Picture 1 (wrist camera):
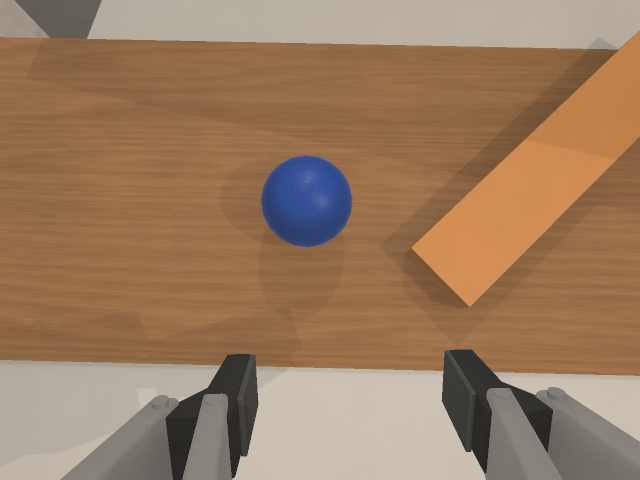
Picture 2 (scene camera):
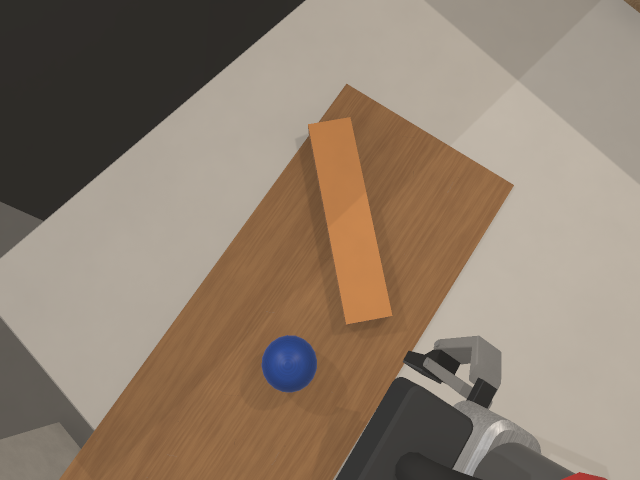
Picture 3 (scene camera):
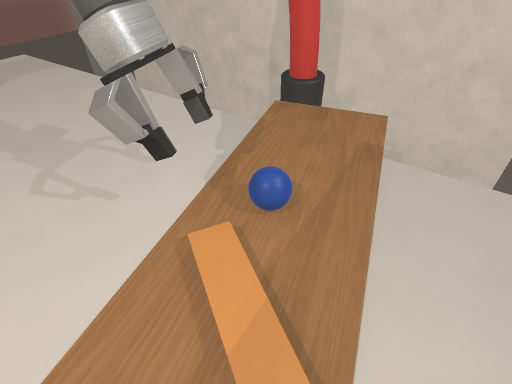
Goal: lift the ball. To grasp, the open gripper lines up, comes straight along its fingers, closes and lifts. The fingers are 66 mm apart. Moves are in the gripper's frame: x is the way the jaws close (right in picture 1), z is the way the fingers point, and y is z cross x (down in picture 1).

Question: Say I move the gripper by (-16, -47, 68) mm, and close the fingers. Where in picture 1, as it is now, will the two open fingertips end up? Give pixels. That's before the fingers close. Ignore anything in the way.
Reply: (237, 215) and (373, 213)

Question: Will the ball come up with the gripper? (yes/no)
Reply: no

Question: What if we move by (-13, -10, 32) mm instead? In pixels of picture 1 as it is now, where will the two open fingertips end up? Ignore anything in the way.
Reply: (235, 316) and (391, 313)

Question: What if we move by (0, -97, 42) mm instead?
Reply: (258, 104) and (424, 100)

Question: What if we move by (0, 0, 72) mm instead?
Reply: (276, 301) and (402, 299)

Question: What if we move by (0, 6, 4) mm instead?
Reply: (259, 387) and (439, 384)

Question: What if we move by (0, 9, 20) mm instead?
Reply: (265, 371) and (427, 367)

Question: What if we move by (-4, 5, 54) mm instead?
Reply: (264, 326) and (400, 323)

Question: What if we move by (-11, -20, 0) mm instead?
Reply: (221, 329) and (412, 325)
